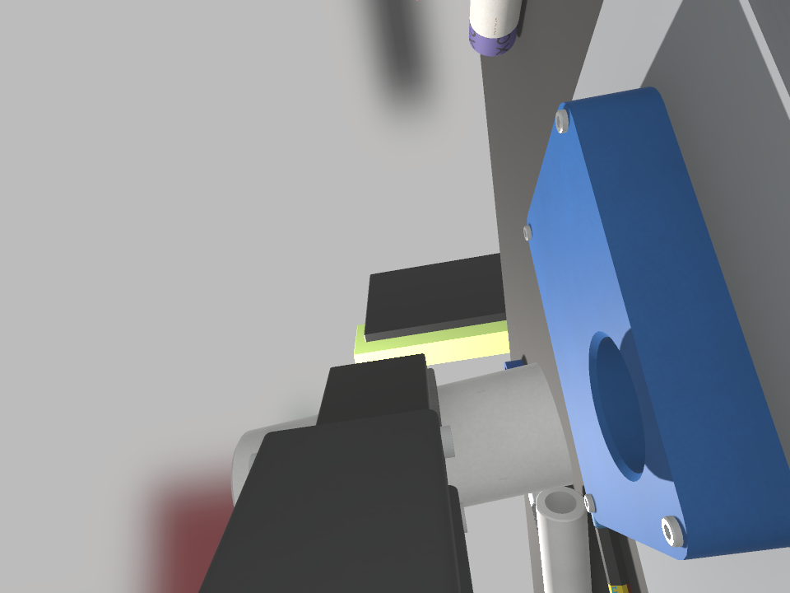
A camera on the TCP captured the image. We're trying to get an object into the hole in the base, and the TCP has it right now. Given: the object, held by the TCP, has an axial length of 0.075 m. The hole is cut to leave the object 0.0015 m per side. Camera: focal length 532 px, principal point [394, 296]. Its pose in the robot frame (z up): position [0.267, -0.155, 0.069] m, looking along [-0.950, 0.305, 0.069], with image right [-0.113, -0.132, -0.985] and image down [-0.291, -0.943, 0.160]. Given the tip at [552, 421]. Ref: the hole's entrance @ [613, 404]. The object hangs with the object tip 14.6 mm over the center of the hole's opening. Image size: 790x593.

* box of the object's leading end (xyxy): [534, 362, 573, 484]
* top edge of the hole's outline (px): [597, 338]
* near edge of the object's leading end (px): [560, 421]
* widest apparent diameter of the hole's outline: 140 px
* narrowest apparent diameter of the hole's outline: 40 px
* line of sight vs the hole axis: 74°
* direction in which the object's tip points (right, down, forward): [0.96, -0.25, -0.11]
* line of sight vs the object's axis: 84°
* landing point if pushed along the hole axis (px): [614, 413]
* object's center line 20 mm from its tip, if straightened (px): [468, 433]
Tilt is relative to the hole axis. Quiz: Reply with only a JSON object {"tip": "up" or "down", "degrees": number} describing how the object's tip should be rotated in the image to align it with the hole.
{"tip": "down", "degrees": 4}
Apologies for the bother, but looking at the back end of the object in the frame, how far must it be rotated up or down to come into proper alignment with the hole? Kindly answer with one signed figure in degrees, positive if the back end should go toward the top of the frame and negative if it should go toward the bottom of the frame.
+4°
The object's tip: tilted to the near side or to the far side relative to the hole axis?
near side
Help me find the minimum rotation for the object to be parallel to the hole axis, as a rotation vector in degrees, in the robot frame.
[-4, 4, 0]
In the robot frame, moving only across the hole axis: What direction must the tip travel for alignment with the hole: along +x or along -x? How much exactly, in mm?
+x, 0.7 mm
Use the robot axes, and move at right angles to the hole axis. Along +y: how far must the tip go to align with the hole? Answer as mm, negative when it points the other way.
2.0
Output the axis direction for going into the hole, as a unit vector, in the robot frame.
[0.00, 0.00, -1.00]
